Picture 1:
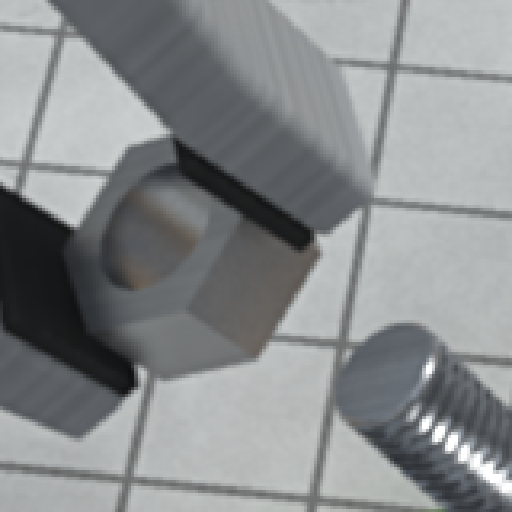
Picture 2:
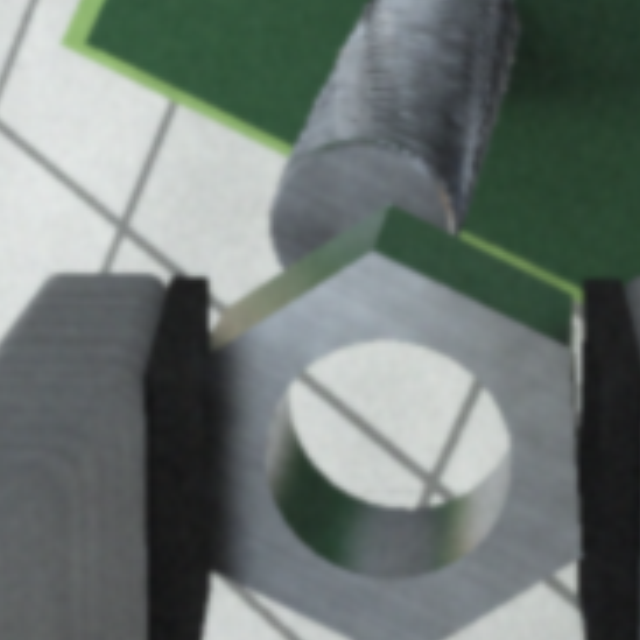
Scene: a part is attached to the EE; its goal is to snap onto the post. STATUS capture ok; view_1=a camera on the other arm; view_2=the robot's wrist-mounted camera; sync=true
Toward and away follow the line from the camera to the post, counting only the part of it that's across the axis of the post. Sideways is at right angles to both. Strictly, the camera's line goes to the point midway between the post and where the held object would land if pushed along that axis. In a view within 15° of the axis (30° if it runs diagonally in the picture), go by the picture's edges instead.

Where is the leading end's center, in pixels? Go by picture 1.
(229, 278)

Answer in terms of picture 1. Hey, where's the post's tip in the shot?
(382, 371)

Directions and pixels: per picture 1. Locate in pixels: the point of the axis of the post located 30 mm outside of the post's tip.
(180, 182)

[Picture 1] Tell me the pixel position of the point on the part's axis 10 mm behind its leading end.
(156, 226)

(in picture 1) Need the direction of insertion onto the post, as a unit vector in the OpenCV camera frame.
[0.54, 0.54, 0.65]

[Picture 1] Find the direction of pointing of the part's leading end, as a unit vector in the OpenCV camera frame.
[0.55, 0.42, 0.72]

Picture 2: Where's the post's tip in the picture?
(360, 231)

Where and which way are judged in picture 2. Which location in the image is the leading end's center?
(404, 397)

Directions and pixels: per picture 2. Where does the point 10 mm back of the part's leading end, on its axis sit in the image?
(388, 459)

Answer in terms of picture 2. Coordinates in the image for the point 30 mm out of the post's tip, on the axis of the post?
(271, 454)

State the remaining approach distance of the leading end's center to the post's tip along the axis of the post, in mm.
16.5 mm

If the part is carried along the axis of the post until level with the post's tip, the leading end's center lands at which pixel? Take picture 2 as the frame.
(440, 280)

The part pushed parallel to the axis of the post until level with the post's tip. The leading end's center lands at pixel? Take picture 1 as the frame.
(336, 376)

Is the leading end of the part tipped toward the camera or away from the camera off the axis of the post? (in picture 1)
Away

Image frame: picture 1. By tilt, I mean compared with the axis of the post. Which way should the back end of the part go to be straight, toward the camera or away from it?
Away from the camera, by 5.5°.

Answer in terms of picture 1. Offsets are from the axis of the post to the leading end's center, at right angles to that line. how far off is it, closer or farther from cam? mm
farther, 4.6 mm
